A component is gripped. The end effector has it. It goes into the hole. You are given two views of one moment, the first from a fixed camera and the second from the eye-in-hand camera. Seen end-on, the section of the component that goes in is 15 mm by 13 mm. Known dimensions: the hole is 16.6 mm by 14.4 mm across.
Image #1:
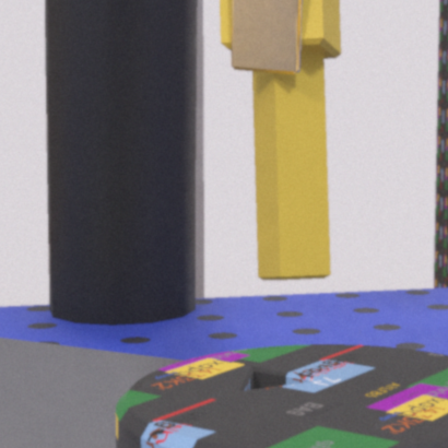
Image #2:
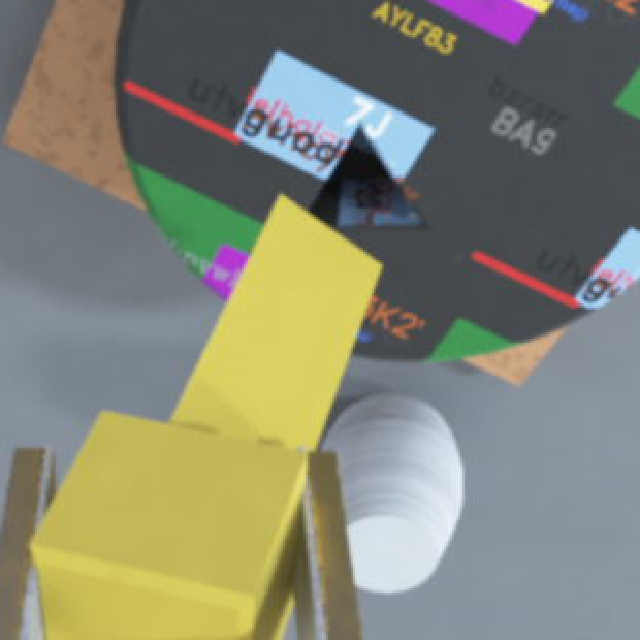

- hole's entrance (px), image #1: [272, 378]
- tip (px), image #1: [290, 279]
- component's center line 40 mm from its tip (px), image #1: [284, 80]
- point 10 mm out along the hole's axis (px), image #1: [272, 329]
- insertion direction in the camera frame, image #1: [-0.02, 0.99, 0.13]
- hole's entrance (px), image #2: [359, 195]
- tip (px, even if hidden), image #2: [313, 250]
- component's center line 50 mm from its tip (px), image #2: [191, 531]
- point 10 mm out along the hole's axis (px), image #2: [356, 232]
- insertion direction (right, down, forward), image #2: [0.15, -0.67, 0.73]
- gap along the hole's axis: 19.1 mm
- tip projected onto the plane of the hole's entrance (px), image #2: [322, 176]
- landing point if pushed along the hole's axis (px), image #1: [289, 372]
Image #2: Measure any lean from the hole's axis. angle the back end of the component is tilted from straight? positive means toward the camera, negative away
-4°
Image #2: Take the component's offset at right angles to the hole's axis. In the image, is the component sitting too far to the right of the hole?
No
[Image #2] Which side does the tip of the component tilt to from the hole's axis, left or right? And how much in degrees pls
right, 10°
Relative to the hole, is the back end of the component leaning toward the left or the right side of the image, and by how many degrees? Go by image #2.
Toward the left side, 10 degrees
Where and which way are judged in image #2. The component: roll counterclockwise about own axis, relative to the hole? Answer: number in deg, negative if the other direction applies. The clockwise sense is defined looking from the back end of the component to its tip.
24
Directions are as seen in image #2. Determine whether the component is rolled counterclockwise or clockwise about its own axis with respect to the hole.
counterclockwise
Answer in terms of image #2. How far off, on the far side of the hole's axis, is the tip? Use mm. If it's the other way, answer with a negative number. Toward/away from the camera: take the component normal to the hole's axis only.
-2.3
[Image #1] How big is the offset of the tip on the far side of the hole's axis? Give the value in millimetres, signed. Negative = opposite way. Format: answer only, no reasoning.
4.4
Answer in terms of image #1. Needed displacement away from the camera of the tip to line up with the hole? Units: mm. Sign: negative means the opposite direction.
-4.4
